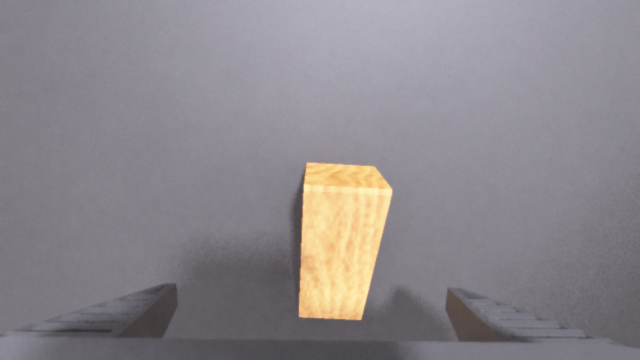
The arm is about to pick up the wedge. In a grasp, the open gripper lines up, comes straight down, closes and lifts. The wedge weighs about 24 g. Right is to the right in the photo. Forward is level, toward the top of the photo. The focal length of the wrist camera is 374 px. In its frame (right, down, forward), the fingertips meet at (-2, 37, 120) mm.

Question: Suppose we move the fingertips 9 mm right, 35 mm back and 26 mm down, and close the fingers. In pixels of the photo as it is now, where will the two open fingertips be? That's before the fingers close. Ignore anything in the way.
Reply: (229, 338) and (439, 340)

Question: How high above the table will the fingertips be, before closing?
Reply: 17 mm

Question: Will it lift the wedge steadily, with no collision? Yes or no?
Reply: No

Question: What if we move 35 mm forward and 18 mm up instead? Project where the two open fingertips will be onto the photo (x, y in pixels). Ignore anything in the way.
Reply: (138, 207) and (481, 213)

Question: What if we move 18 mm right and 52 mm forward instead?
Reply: (225, 131) and (523, 137)
